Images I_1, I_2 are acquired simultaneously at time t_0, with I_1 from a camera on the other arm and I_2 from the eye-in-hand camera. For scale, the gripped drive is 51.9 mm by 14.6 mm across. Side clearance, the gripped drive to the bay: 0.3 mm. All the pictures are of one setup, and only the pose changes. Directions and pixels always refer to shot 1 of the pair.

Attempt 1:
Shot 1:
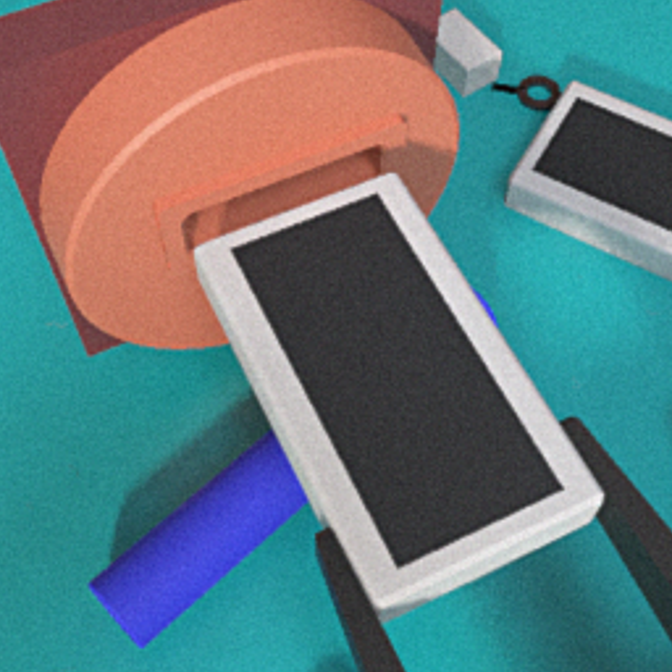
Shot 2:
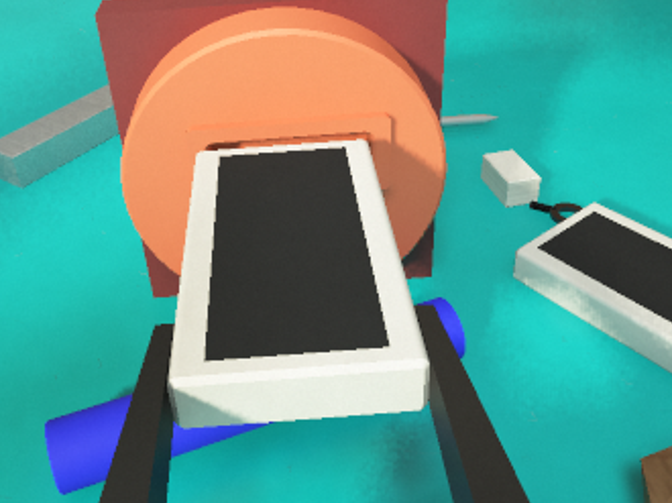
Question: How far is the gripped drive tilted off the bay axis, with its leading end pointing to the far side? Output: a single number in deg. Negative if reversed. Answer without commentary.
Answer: 0

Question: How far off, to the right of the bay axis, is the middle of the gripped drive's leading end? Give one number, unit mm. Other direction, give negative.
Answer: -0.9

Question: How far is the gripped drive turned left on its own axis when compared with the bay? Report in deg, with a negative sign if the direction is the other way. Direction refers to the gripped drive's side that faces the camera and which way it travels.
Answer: 0

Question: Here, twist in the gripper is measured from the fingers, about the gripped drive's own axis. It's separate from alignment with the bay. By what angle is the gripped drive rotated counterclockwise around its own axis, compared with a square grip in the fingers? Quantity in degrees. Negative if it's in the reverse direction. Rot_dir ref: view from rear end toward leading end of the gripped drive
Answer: 0

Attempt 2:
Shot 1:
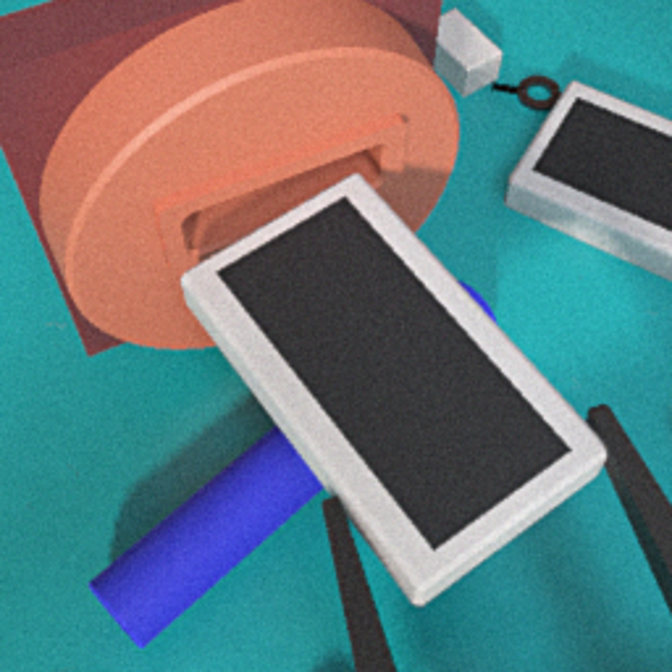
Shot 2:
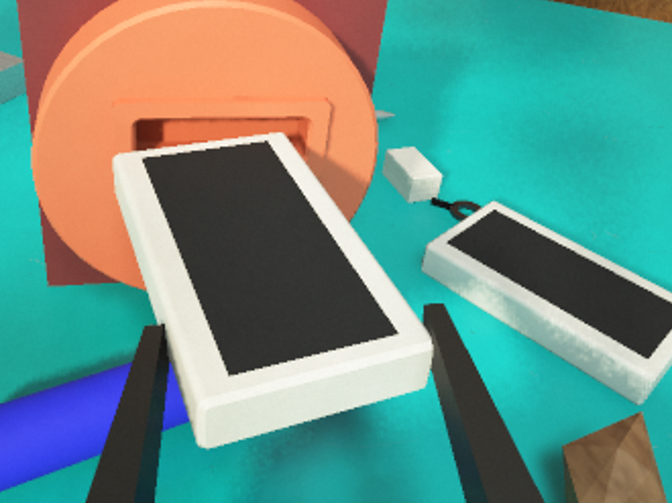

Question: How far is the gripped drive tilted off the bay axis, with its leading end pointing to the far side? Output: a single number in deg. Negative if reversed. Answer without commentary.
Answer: -3

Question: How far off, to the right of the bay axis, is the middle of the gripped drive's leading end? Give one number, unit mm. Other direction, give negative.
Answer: -7.7

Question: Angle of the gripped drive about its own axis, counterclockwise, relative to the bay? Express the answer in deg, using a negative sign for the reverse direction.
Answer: 2

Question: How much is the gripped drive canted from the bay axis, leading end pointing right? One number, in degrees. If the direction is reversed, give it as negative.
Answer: -9

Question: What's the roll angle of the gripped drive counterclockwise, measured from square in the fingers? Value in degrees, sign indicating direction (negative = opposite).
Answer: -8

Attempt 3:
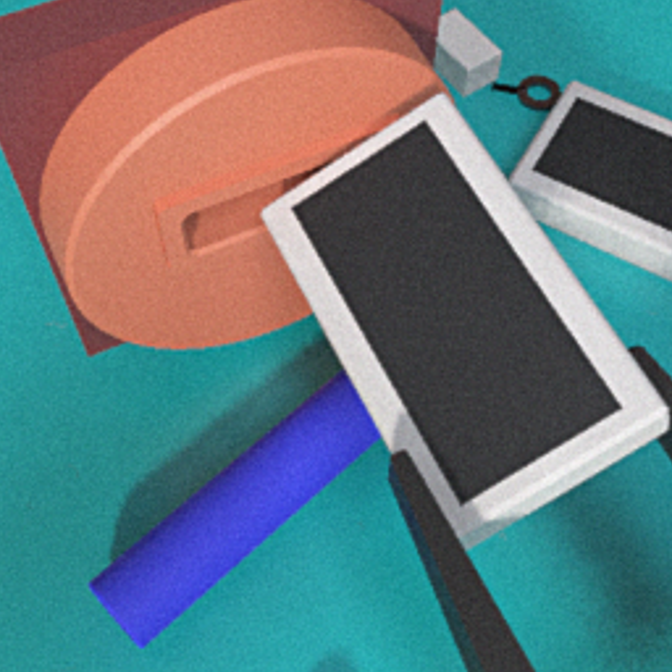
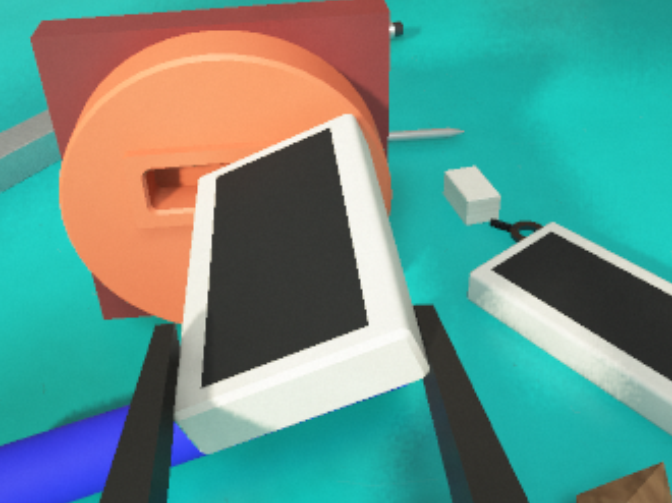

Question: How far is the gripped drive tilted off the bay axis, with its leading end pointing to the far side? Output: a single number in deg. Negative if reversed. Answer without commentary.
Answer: 0

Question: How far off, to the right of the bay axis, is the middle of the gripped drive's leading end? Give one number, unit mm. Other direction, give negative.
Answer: 19.2

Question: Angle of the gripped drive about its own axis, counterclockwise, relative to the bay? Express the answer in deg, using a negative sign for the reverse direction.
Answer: 22

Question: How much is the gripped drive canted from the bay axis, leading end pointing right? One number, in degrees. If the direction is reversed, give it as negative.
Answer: 0

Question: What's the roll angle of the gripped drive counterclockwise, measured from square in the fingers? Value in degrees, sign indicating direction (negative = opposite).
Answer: 22

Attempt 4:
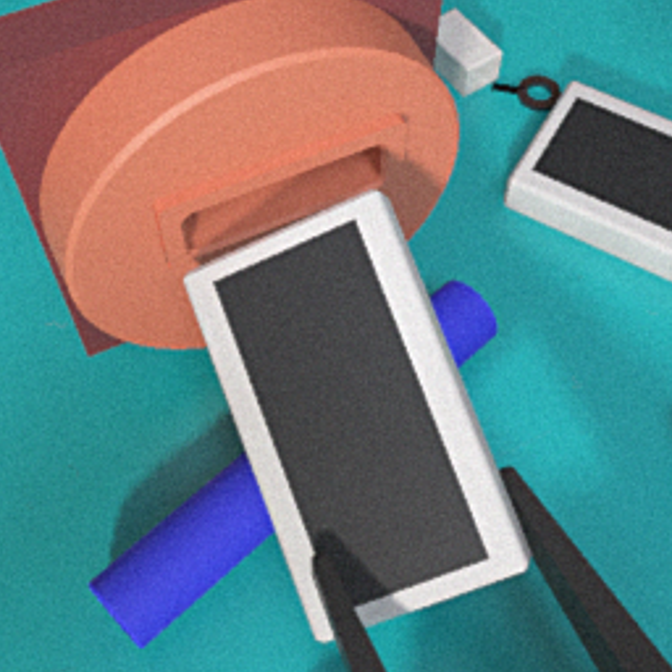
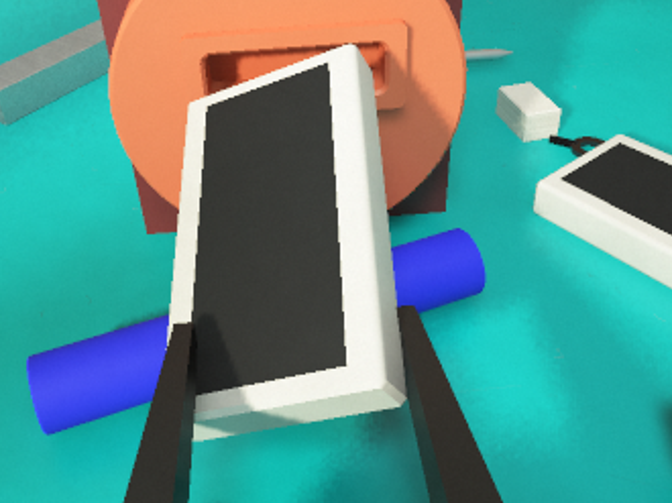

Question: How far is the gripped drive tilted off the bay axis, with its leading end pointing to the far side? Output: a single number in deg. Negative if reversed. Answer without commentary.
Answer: -19

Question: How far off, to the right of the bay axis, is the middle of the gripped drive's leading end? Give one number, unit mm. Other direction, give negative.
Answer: -4.9

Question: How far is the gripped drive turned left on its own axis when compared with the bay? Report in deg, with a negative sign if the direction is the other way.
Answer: 25

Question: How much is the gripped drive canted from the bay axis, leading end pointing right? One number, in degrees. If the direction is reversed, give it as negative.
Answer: 8

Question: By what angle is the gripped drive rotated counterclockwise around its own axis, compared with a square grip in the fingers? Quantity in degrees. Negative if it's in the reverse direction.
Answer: 25

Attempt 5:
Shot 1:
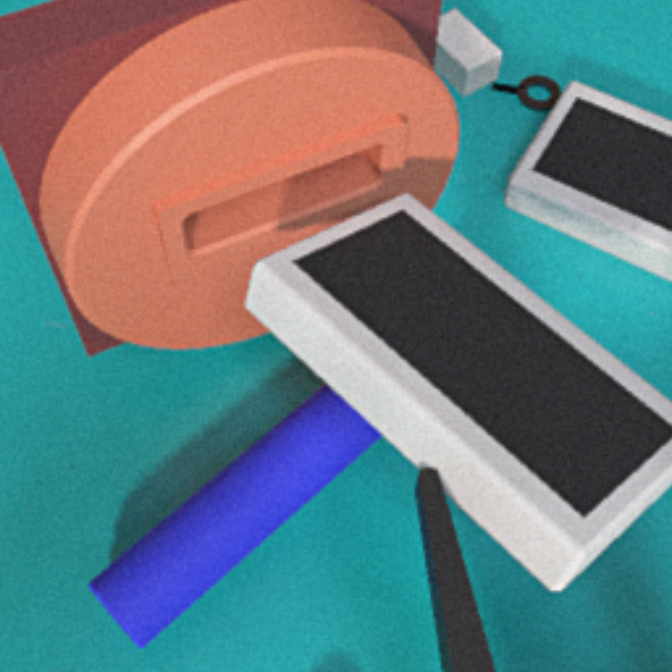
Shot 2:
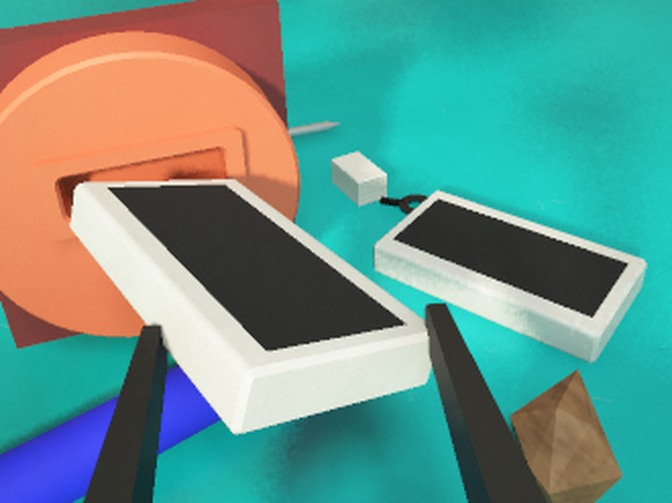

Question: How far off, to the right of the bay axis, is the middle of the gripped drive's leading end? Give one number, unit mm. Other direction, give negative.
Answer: 2.9

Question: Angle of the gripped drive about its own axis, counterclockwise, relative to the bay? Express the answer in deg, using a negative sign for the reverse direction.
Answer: -19

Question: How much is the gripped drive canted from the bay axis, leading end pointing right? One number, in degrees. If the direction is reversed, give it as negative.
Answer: -17

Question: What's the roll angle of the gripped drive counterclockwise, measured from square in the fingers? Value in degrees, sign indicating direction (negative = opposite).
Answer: -18
